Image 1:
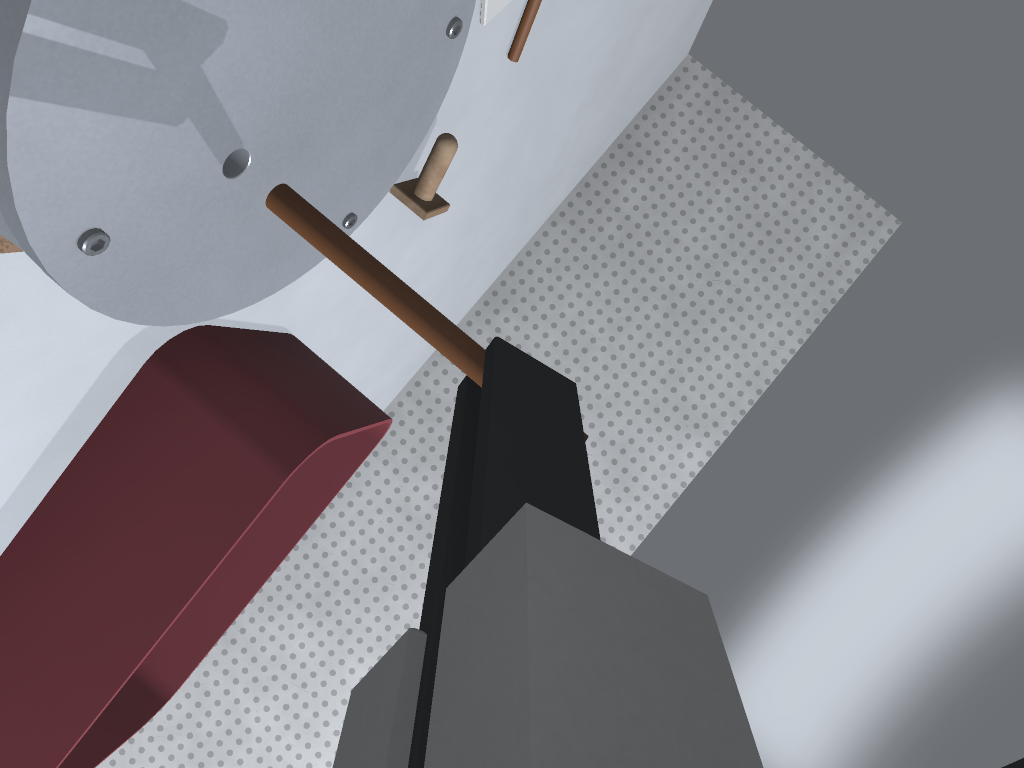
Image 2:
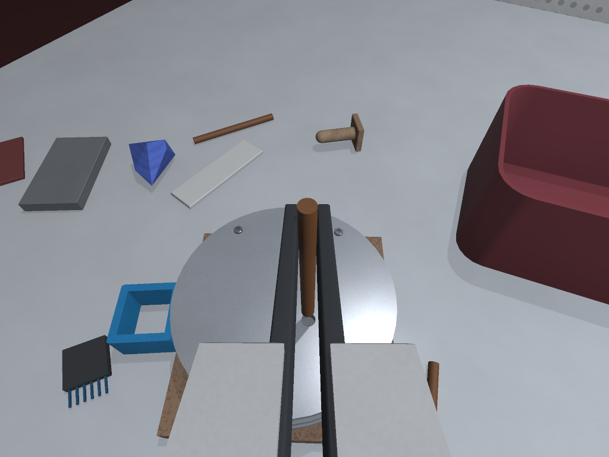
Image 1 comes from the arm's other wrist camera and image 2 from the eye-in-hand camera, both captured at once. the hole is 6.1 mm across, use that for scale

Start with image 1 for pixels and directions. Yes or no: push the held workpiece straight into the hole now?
Yes. It's lined up and straight, so slide it straight in.
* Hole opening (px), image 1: [237, 163]
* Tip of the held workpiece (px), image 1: [277, 196]
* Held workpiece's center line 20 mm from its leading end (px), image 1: [361, 266]
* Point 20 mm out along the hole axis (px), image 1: [320, 233]
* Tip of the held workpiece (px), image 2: [307, 311]
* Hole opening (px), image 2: [308, 319]
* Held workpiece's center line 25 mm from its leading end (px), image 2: [307, 284]
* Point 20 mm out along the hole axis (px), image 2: [308, 300]
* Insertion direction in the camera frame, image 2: [0.01, 0.58, 0.82]
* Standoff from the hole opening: 9.7 mm
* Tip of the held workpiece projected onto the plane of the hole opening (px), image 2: [307, 319]
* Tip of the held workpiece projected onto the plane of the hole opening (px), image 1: [237, 162]
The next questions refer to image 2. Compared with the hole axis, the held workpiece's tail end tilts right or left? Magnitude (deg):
0°
